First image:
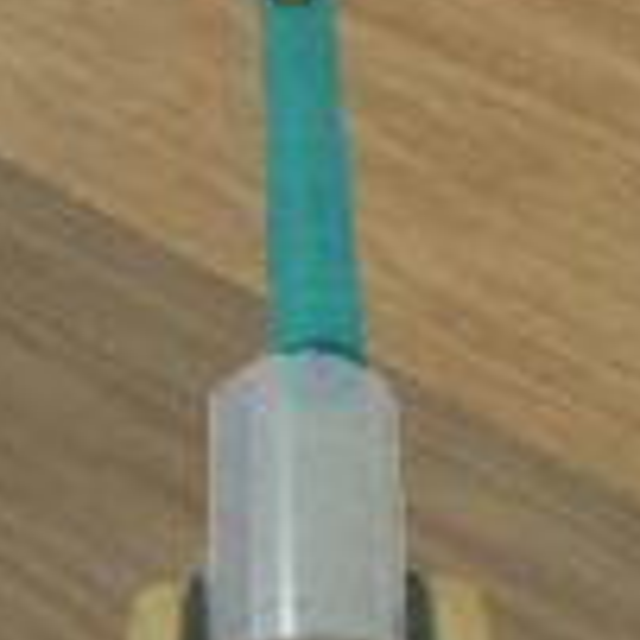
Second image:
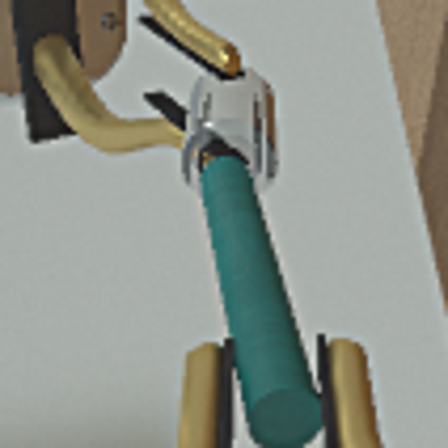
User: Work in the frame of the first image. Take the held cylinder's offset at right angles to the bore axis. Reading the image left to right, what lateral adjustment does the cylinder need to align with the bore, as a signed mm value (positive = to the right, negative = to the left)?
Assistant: -2 mm
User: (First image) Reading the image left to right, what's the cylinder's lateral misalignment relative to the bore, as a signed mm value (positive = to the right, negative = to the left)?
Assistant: +2 mm
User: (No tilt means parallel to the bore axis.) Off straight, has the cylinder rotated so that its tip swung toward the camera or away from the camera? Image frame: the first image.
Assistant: Toward the camera
